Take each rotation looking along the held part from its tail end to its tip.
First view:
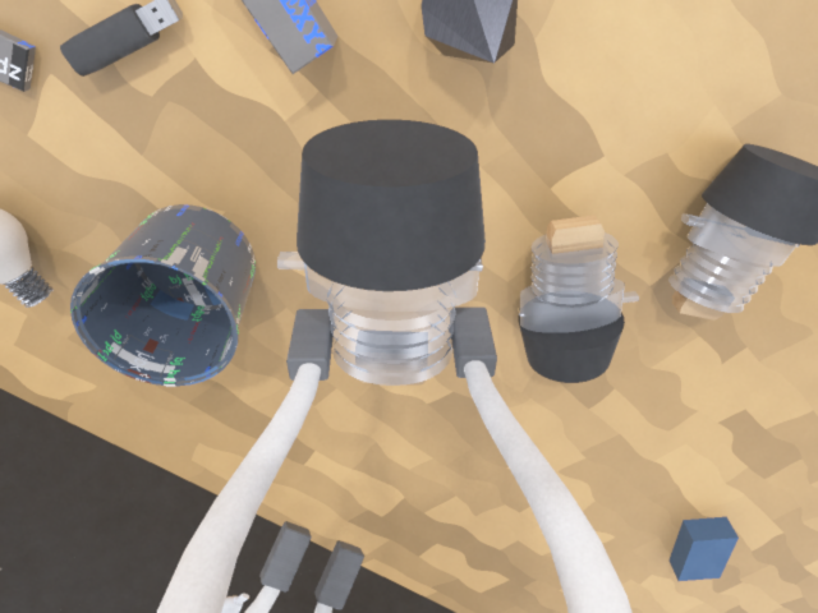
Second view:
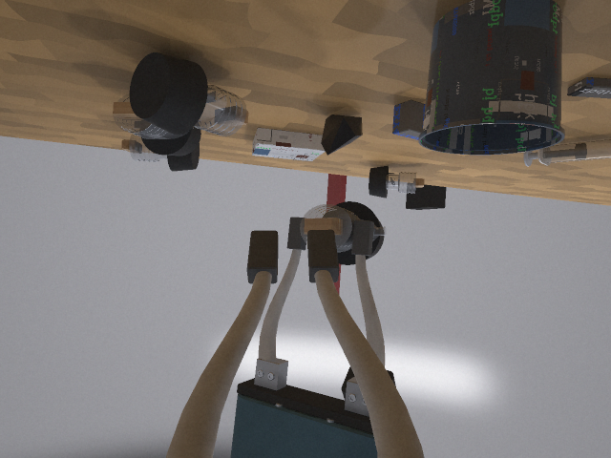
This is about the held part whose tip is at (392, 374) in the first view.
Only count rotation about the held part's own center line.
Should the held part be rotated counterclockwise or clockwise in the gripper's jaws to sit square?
Counterclockwise
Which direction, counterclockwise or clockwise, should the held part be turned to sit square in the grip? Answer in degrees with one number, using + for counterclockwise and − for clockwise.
4
